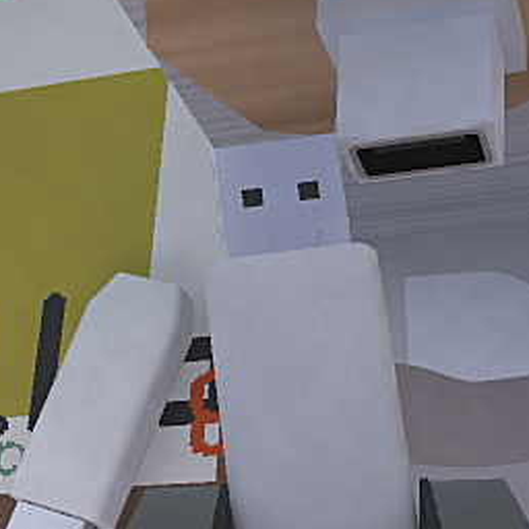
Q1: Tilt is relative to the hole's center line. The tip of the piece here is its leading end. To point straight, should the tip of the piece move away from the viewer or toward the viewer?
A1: away
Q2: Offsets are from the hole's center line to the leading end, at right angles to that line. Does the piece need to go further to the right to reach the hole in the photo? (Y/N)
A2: Y
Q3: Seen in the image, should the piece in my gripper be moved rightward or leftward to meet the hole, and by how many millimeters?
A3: Rightward, 15 mm
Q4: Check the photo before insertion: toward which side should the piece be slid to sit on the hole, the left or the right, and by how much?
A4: The right, 15 mm
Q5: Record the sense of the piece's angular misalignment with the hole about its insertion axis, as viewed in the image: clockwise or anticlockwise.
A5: clockwise
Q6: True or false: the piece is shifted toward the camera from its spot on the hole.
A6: True
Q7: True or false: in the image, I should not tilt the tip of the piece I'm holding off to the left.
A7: True
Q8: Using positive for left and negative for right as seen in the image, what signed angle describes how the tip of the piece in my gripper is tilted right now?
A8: 10.1°
